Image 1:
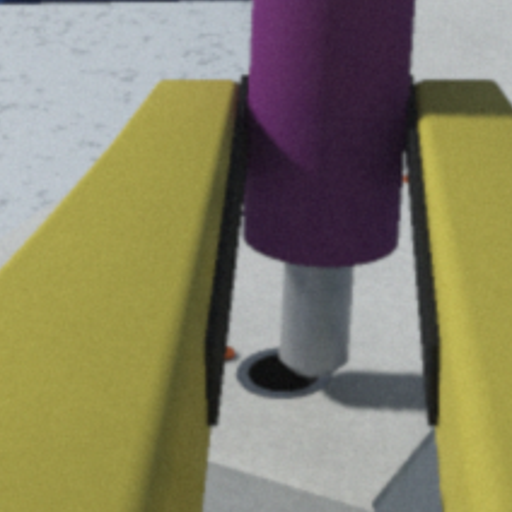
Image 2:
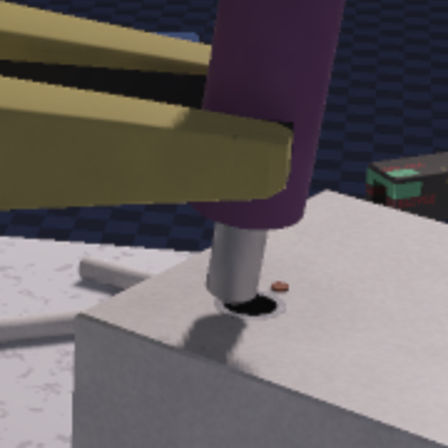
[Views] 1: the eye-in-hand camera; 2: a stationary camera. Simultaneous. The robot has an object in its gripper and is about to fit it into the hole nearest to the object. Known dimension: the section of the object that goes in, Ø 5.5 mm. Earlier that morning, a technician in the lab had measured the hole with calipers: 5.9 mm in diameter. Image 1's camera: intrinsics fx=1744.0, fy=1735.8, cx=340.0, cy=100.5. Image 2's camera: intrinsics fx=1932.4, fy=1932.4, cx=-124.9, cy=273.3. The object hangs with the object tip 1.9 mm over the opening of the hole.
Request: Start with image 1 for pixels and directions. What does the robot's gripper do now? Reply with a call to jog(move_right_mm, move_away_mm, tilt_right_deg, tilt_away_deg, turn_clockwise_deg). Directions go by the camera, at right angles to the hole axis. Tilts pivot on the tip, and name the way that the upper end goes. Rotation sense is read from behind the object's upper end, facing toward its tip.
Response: jog(-2.3, 2.0, -3, -6, 0)
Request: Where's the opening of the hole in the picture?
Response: [284, 372]
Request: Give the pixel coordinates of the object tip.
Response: [313, 365]
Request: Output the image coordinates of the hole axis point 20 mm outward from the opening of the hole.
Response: [280, 148]
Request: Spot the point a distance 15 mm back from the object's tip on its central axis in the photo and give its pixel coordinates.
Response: [323, 188]
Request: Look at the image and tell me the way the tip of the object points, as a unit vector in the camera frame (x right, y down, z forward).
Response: [-0.06, 0.95, 0.30]
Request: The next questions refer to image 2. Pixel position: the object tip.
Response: [230, 295]
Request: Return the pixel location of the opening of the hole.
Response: [250, 304]
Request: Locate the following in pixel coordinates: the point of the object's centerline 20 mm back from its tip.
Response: [259, 125]
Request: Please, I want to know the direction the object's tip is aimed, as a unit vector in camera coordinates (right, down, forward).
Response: [-0.06, 0.88, 0.48]
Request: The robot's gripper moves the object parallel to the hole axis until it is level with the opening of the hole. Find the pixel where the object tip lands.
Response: [228, 311]
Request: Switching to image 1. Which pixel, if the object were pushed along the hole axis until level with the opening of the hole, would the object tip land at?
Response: [313, 386]
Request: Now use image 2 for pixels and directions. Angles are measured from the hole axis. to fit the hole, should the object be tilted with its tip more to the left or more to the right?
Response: right
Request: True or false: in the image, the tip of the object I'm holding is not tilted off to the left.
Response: False
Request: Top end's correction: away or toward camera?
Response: away
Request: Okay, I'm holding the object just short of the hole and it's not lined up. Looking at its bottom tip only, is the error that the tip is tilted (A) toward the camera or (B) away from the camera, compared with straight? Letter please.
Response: B
